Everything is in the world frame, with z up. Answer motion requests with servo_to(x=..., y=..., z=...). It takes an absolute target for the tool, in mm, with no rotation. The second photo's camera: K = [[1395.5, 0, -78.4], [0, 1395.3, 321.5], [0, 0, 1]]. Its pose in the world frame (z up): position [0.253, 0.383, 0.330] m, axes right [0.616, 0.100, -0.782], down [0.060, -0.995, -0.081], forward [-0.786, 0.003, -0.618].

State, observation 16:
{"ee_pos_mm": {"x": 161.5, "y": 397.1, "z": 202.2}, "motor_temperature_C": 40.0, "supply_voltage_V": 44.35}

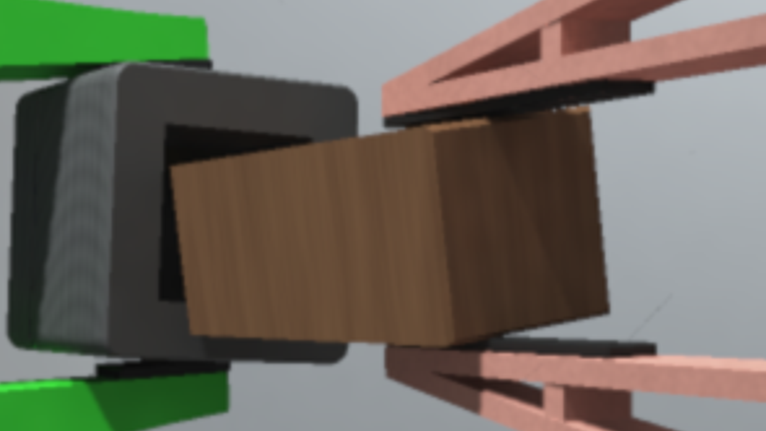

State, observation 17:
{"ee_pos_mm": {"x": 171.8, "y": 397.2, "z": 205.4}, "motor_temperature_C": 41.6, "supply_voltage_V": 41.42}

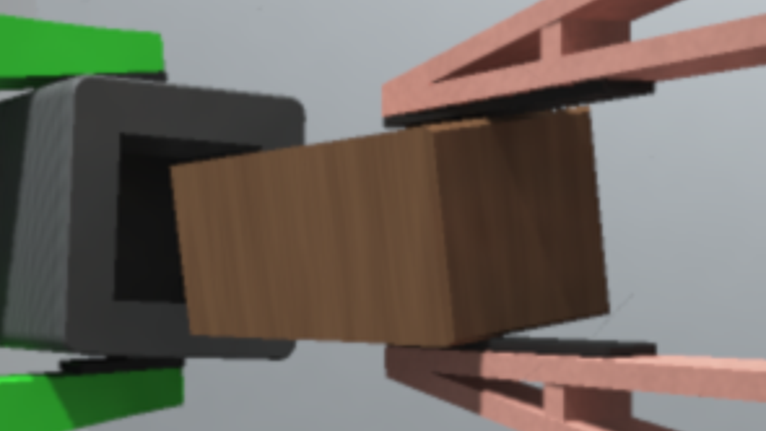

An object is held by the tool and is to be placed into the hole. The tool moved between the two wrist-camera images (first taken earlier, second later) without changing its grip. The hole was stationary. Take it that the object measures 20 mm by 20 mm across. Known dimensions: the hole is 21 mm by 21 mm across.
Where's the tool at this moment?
{"x": 171.8, "y": 397.2, "z": 205.4}
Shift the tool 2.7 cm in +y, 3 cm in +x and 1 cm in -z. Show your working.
Now at {"x": 171.8, "y": 397.2, "z": 205.4}
Move by {"x": 30.0, "y": 27.0, "z": -10.0}
x: 171.8 + 30.0 = 201.8
y: 397.2 + 27.0 = 424.2
z: 205.4 - 10.0 = 195.4
Answer: servo_to(x=201.8, y=424.2, z=195.4)
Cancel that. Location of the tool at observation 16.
{"x": 161.5, "y": 397.1, "z": 202.2}
